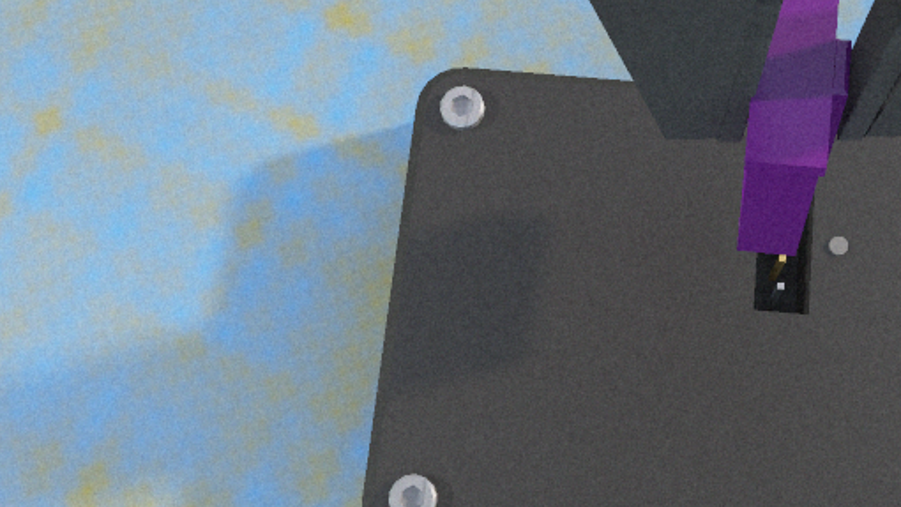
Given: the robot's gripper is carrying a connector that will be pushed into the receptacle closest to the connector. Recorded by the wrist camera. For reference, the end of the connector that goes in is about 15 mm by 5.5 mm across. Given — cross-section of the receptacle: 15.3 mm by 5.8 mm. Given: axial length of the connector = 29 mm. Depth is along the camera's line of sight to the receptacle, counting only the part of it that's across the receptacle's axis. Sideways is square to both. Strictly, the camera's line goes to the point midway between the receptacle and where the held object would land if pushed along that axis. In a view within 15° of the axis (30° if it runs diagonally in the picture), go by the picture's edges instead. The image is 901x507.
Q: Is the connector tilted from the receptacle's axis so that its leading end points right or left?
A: Right
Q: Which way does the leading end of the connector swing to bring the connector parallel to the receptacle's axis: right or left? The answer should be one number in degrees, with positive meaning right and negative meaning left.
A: -4
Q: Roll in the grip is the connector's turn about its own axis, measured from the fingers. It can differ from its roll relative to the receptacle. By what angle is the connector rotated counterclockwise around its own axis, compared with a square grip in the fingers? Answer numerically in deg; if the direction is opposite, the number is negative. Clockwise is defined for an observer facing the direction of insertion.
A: -7
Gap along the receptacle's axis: 15.4 mm
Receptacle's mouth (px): (784, 241)
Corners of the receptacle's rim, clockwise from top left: (761, 170), (815, 175), (808, 314), (753, 310)
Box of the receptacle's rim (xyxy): [753, 170, 815, 314]
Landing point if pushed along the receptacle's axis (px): (756, 218)
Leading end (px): (772, 178)
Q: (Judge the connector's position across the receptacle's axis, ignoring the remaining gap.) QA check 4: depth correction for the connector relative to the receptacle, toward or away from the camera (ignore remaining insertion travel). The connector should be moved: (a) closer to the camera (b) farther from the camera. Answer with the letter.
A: a
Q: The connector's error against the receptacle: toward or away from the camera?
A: Away
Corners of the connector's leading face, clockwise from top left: (750, 103), (806, 108), (794, 256), (736, 251)
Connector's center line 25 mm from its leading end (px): (790, 81)
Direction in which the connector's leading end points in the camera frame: [0.06, 0.31, 0.95]
